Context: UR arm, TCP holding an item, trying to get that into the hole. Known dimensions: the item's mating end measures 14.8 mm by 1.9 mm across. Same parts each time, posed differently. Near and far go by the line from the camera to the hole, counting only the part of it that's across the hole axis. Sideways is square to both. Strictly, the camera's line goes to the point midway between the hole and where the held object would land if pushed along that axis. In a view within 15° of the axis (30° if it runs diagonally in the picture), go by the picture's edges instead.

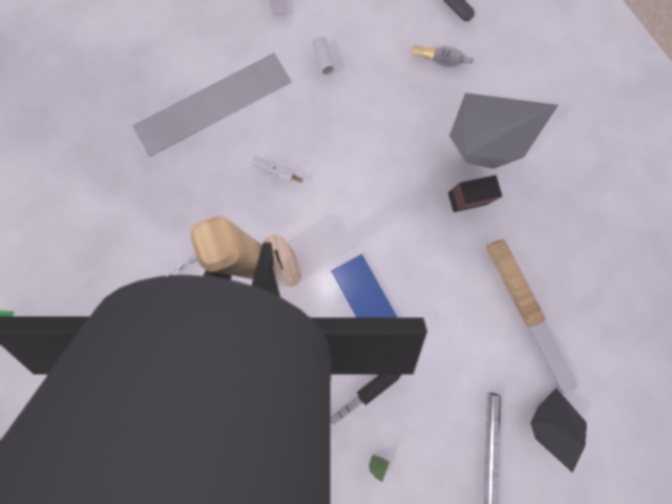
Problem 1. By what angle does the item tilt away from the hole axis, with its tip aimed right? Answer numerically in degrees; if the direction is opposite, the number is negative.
0
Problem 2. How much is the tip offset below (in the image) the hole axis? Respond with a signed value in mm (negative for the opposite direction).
10.1
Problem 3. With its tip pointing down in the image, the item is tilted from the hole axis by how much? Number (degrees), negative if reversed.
0
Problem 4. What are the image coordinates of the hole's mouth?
(278, 259)
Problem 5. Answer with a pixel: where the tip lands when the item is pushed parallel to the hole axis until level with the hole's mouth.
(282, 273)

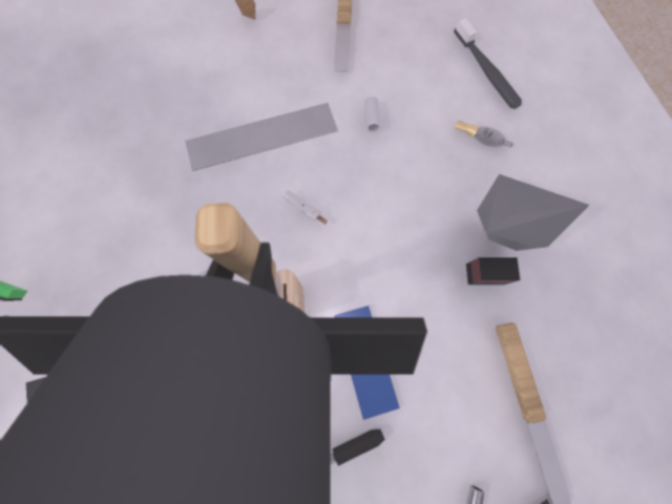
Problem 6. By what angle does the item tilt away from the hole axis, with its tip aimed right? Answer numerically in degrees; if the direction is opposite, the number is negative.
-1
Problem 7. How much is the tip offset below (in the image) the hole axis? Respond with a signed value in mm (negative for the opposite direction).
-2.8
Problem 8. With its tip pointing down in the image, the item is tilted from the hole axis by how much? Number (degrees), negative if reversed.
0
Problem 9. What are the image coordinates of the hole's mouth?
(285, 294)
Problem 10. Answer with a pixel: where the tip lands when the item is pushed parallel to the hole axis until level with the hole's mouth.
(282, 290)

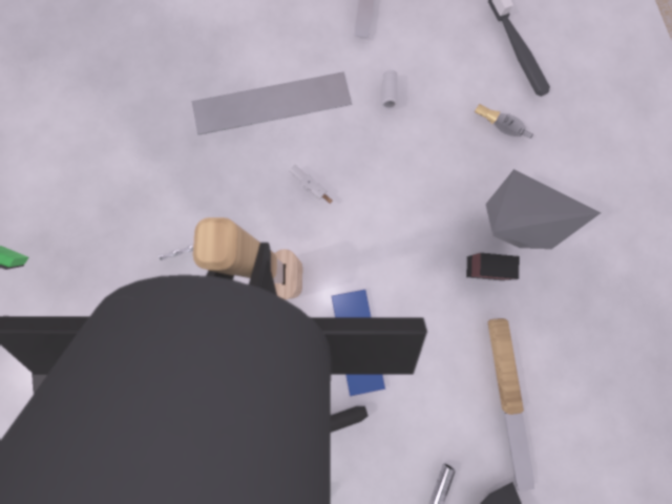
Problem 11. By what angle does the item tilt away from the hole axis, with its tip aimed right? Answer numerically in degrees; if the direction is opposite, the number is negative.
0
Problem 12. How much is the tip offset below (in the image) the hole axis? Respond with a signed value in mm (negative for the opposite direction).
0.0
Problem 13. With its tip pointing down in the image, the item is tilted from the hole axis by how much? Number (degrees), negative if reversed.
0
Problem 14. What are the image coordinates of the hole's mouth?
(283, 274)
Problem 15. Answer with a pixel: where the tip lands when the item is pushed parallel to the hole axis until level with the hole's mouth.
(283, 274)

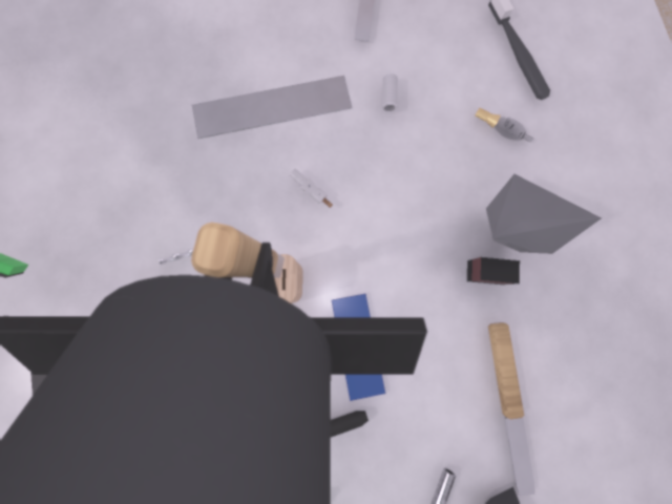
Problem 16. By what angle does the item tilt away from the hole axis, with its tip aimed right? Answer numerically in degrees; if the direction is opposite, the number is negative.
0
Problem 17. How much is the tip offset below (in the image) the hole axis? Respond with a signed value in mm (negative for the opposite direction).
-7.9
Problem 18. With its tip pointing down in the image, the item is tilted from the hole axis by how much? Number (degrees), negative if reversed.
-3
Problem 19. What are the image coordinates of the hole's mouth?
(283, 279)
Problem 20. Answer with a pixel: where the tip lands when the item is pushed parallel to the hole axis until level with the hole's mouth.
(283, 268)

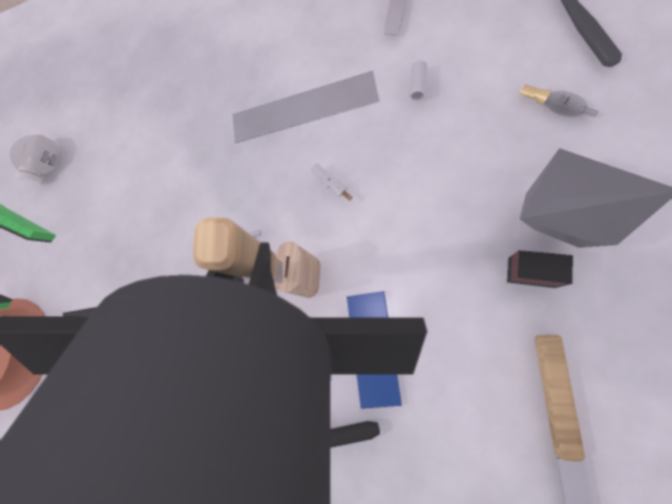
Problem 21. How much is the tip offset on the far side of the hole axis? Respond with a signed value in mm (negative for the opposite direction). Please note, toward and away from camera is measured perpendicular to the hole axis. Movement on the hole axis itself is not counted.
0.3
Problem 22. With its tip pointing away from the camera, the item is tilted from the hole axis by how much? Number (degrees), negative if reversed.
15
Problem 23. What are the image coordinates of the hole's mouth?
(286, 266)
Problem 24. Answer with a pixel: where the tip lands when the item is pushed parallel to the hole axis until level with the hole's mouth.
(283, 273)

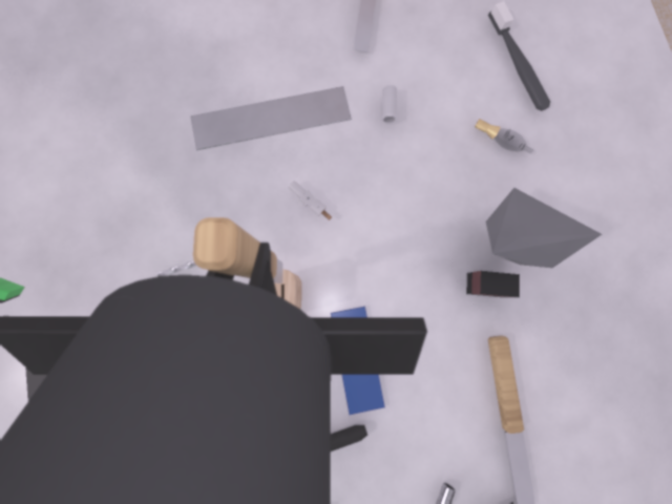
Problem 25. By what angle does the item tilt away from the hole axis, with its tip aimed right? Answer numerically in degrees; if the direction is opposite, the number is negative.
0
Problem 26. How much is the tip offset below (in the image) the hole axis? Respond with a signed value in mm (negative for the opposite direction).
-14.9
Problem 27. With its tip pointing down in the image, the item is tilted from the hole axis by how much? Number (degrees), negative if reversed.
0
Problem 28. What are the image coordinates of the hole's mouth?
(282, 294)
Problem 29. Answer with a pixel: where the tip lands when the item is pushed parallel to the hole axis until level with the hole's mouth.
(283, 274)

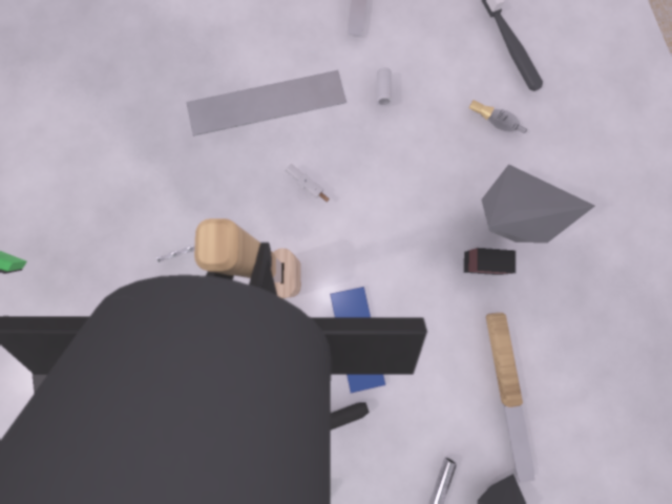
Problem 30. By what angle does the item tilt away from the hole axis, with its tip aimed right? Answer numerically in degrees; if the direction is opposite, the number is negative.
0
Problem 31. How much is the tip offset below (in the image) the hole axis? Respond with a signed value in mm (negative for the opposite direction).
0.0
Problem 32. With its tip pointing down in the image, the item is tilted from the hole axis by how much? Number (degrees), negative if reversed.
0
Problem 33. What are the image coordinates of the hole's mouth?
(282, 273)
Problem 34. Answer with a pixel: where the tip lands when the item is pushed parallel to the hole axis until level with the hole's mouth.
(282, 273)

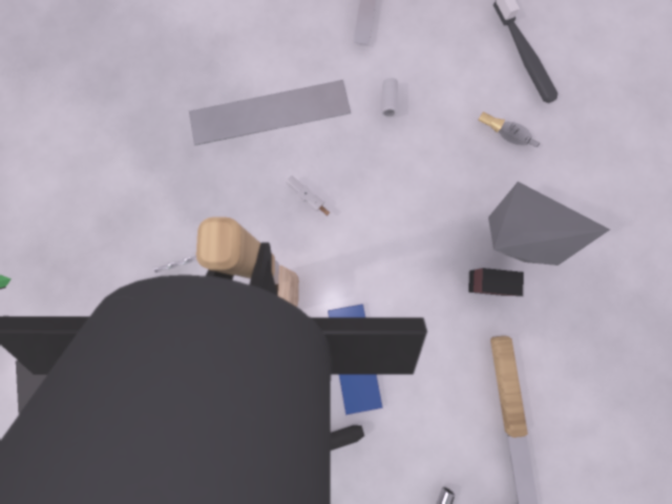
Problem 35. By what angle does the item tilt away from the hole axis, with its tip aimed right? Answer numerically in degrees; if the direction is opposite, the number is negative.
-3
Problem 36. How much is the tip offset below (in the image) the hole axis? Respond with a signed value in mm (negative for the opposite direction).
-11.9
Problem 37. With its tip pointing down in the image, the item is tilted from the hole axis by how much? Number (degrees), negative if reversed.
0
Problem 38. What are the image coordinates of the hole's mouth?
(276, 290)
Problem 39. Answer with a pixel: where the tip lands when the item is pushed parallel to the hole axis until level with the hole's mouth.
(279, 274)
